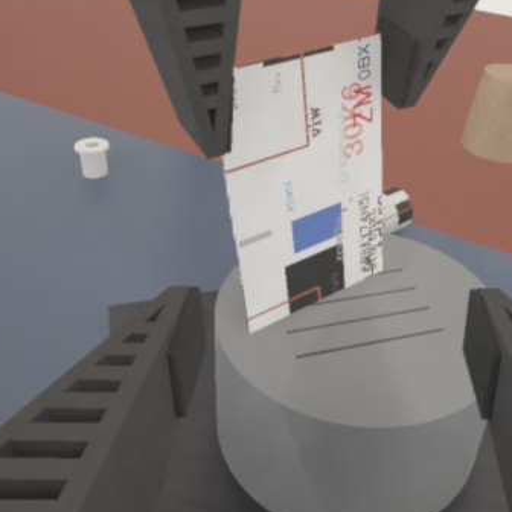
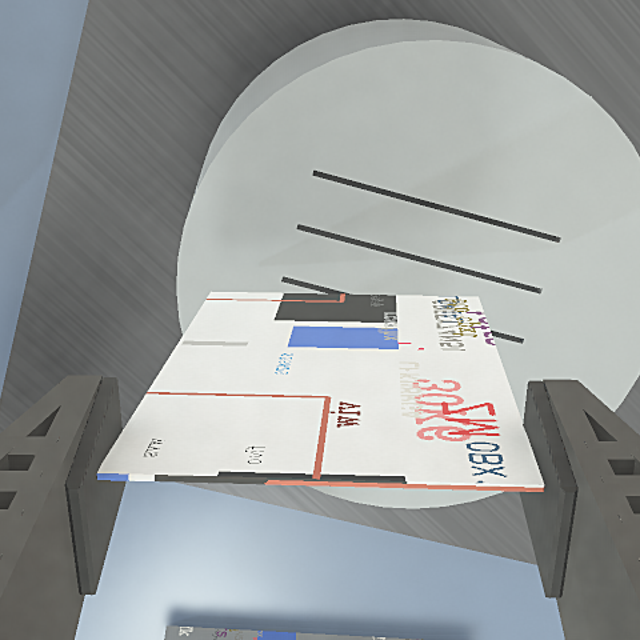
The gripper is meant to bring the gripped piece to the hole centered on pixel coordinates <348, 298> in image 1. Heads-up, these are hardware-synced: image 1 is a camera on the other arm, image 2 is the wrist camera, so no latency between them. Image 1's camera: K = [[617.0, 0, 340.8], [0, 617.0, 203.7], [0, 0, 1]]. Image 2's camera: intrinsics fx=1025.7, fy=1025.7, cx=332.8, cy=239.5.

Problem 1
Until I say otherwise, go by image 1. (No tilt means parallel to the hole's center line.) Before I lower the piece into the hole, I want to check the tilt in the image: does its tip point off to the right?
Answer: Yes
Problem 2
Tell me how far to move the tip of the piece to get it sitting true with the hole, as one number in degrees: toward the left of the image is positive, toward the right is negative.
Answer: 7°
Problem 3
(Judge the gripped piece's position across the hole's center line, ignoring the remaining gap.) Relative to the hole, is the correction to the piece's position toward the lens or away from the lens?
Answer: Away from the lens
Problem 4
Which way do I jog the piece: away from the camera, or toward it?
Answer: away
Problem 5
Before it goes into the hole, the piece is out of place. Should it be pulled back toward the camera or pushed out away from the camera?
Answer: Pushed out
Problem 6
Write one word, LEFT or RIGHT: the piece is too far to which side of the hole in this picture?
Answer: LEFT
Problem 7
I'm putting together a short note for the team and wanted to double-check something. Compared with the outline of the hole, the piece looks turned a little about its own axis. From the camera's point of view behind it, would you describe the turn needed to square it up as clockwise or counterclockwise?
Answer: Clockwise
